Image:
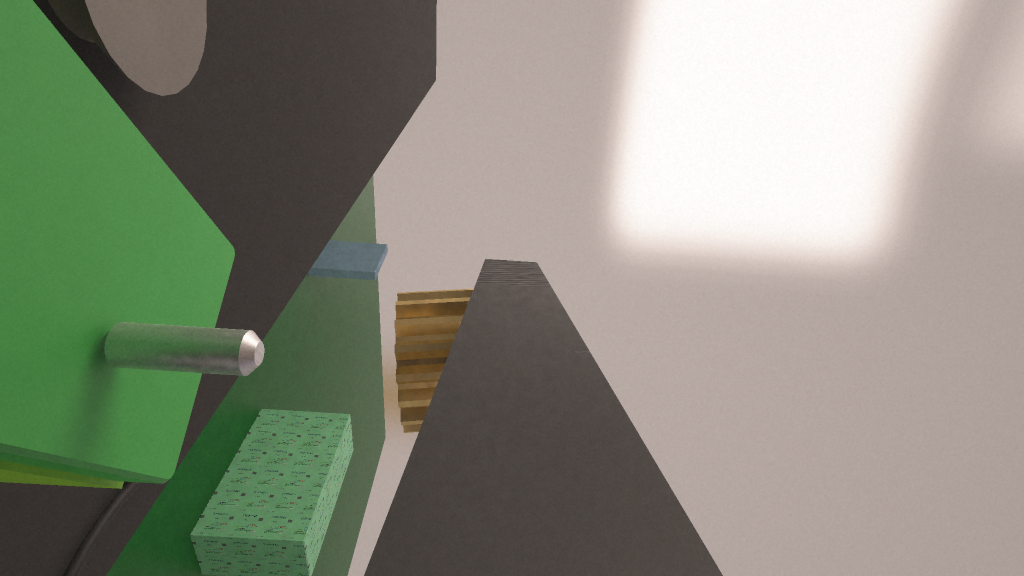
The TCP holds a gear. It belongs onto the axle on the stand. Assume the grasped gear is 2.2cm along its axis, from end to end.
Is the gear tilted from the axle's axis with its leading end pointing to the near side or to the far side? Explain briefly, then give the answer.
If it were straight, the gear would be seen about 82° from end-on
It's seen about 85° from end-on
Its rear end leans 85 - 82 = 3° to the far side, so its leading end points to the near side
So: Near side
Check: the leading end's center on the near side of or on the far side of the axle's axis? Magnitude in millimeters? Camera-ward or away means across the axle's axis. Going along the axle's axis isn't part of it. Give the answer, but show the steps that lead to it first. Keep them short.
Leading end at (402, 361), axle at (259, 353)
Gap along the axis ≈ 22.9 mm
Pushed straight on, it lands at (260, 352)
Its miss has a component of 0.8 px to the far side
Scale that way ≈ 2.45 px/mm
Offset = 0.8 / 2.45 = 0.3 mm
So: Far side, 0.3 mm
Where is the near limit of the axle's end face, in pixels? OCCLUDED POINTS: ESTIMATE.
(254, 353)
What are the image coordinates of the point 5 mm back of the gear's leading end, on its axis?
(433, 359)
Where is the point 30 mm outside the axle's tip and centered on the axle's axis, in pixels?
(445, 365)
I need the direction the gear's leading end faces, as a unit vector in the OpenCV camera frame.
[-0.99, 0.05, -0.10]
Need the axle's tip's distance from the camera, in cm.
10.2 cm
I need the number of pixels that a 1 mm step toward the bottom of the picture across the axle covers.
6.3
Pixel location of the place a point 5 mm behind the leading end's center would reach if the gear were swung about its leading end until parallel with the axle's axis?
(433, 363)
